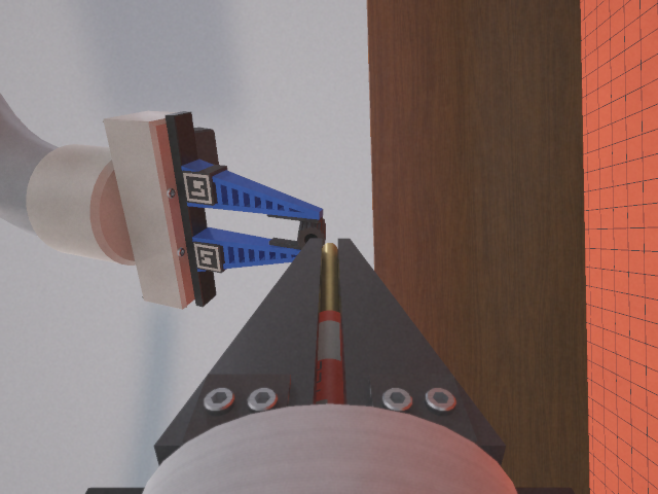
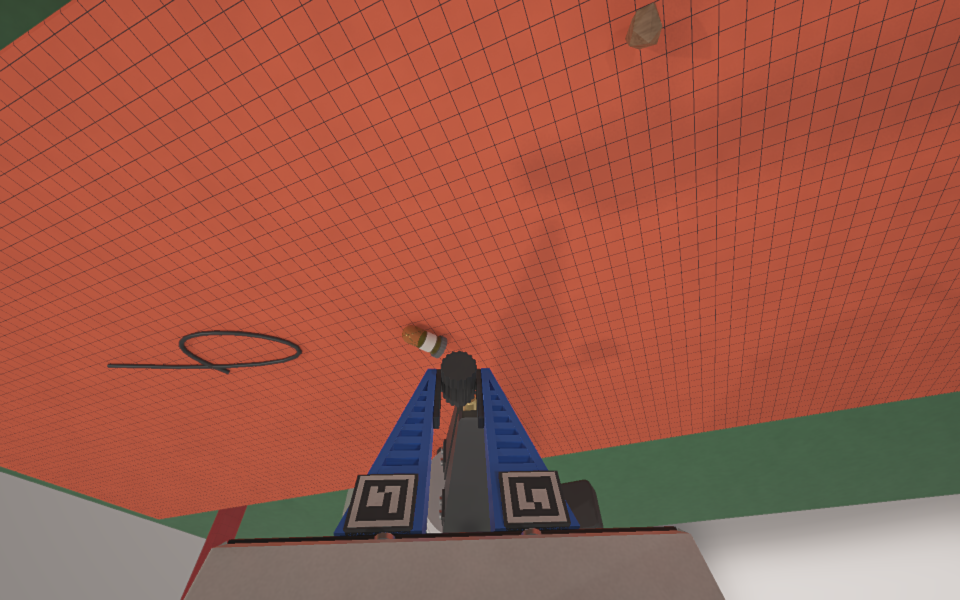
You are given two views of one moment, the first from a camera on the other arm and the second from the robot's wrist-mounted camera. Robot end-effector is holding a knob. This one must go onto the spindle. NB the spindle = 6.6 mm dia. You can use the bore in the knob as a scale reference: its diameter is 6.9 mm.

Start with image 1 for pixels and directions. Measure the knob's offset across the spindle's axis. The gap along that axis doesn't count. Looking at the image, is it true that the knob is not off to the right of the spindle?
Yes

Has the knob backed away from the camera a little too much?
Yes

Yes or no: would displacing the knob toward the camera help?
Yes

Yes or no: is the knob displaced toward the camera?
No
